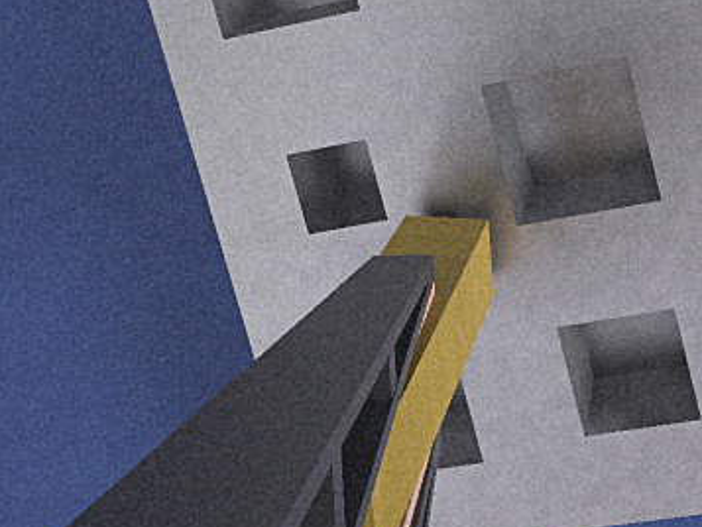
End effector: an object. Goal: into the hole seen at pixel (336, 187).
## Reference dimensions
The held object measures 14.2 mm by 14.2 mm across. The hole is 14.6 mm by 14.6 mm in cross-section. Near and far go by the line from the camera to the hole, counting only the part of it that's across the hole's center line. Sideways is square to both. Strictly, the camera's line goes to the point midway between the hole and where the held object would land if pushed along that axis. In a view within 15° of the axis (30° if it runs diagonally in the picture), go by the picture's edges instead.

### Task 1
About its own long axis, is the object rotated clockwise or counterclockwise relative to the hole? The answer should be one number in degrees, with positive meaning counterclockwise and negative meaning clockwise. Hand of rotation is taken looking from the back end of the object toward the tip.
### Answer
-12
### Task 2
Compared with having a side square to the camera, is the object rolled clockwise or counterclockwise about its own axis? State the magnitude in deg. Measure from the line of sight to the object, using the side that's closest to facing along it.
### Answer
29° counterclockwise
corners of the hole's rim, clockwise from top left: (285, 154), (365, 139), (387, 220), (308, 234)
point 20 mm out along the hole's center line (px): (279, 250)
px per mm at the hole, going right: 5.9
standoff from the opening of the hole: 2.2 mm
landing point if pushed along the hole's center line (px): (454, 246)
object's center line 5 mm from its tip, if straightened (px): (441, 270)
